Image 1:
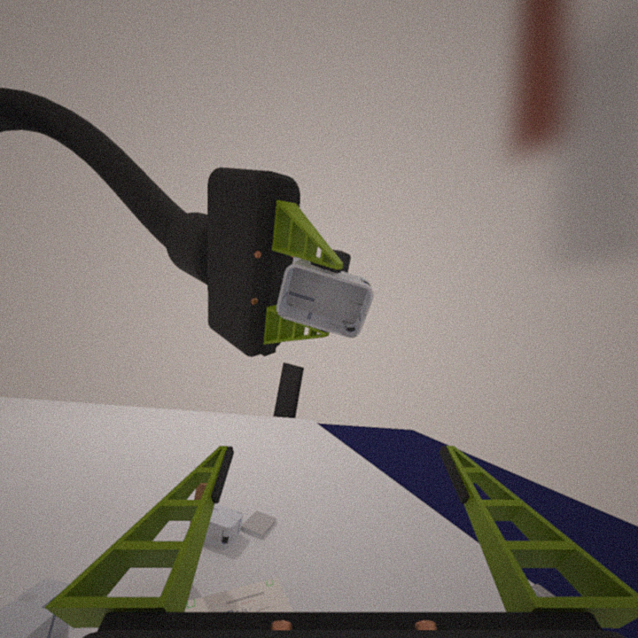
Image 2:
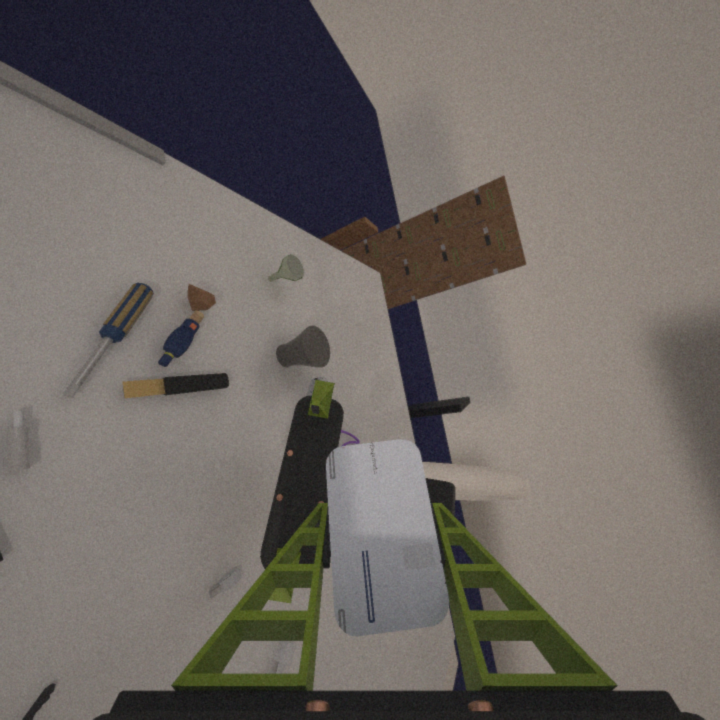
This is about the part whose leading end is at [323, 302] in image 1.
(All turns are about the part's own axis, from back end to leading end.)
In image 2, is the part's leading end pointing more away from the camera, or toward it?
away
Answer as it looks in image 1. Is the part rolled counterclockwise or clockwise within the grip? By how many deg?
6° clockwise
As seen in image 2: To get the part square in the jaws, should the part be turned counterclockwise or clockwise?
clockwise
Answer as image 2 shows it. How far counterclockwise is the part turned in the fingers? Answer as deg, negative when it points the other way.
6
